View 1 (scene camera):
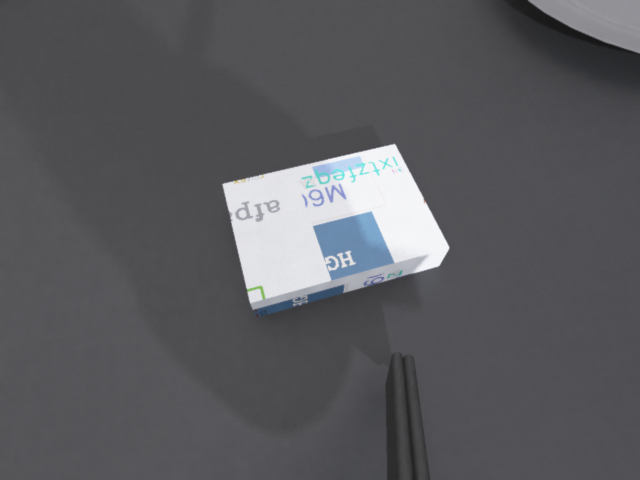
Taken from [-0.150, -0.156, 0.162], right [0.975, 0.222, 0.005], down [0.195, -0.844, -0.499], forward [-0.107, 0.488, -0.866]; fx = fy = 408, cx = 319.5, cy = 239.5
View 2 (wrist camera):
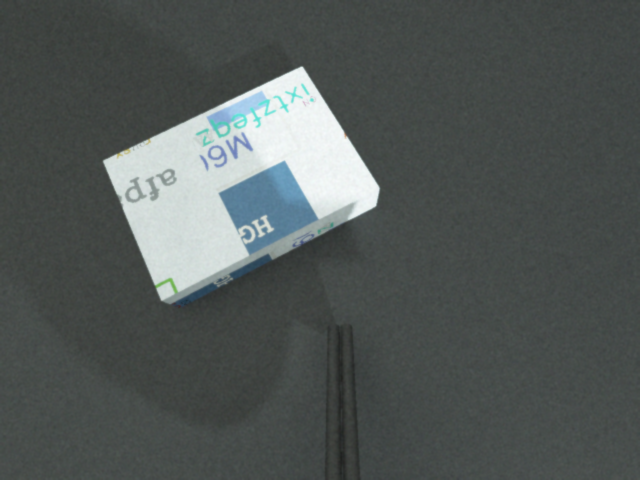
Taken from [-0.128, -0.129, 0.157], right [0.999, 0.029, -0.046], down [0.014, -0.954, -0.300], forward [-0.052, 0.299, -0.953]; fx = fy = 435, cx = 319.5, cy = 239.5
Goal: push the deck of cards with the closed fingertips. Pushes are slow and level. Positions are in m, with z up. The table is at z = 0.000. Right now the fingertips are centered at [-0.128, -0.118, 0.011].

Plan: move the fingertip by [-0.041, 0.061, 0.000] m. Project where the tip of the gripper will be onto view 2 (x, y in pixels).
[233, 171]

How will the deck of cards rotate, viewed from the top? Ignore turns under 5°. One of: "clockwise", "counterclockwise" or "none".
none

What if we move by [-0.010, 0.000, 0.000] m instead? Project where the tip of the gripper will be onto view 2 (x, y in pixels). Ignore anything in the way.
[308, 339]

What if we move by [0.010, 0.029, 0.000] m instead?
[369, 255]

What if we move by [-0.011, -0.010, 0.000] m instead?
[304, 370]
